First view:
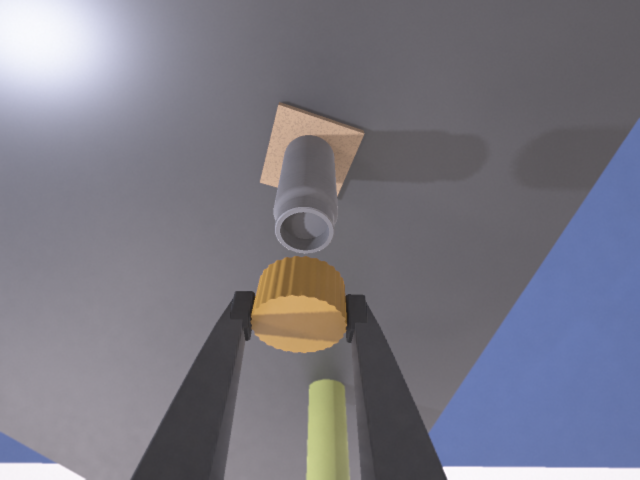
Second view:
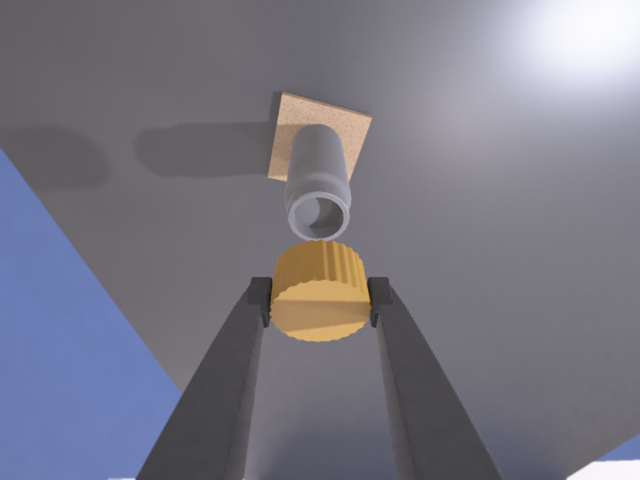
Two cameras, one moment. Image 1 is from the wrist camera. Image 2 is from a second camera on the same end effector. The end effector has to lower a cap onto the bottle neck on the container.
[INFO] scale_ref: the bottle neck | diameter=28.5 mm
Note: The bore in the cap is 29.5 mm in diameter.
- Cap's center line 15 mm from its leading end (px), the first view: [299, 319]
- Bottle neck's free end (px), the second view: [318, 219]
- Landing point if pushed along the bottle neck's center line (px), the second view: [317, 219]
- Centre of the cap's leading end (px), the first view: [302, 287]
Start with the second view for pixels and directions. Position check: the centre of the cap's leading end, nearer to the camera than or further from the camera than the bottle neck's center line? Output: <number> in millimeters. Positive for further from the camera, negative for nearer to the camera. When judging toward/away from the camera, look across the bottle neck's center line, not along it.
0
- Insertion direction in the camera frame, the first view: [0.00, -0.65, 0.76]
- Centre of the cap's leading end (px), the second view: [318, 273]
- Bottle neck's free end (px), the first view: [304, 232]
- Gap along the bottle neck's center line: 34 mm
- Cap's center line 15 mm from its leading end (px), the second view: [320, 306]
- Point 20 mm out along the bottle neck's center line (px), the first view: [302, 261]
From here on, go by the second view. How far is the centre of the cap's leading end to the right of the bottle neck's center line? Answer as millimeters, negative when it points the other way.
0
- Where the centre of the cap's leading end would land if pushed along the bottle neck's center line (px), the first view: [305, 232]
